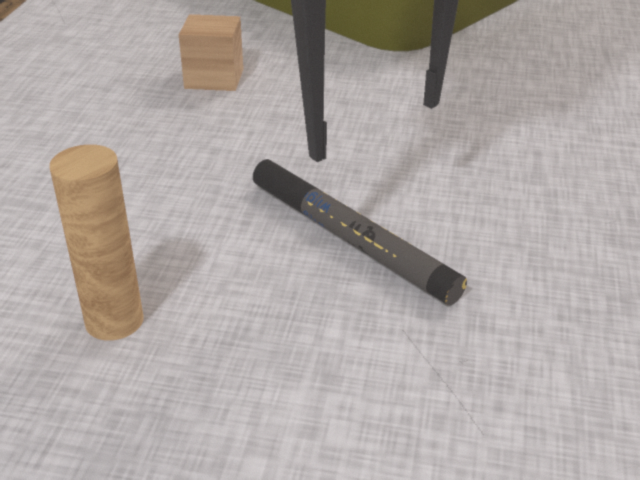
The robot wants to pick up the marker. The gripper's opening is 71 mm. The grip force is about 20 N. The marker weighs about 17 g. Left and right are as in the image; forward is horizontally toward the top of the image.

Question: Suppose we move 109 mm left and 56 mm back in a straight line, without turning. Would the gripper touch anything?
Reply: Yes.
